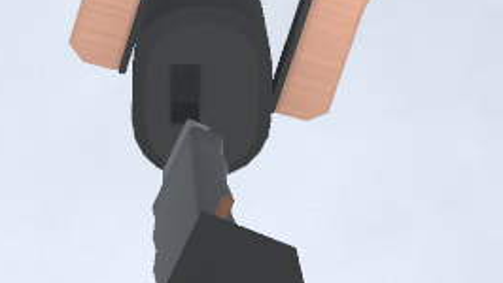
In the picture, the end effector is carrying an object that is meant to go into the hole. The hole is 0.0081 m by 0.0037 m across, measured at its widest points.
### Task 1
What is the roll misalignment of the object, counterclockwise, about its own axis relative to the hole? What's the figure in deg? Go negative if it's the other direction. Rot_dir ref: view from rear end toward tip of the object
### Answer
-24
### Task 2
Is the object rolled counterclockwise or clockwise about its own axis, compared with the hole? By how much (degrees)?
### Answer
clockwise, 24°
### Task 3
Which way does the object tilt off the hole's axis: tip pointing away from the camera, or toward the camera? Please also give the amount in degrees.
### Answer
away, 1°
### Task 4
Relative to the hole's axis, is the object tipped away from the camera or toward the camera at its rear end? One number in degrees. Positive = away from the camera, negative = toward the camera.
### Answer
-1
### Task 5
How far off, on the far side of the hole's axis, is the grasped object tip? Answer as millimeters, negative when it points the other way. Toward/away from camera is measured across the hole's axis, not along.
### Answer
0
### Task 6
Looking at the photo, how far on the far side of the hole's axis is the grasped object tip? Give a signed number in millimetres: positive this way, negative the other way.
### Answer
0
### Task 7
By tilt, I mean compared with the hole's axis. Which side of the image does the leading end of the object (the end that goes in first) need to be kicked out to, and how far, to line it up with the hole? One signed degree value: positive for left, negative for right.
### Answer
-2°
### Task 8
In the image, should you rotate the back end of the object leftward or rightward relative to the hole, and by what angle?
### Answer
Leftward, 2°
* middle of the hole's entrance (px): [185, 95]
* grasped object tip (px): [185, 148]
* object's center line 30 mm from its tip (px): [194, 250]
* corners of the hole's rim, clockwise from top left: [171, 66], [199, 65], [199, 124], [171, 124]
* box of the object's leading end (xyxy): [162, 117, 208, 178]
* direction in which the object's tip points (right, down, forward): [-0.15, -0.15, 0.98]
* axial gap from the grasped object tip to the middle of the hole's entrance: 20 mm
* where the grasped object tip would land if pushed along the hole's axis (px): [186, 94]
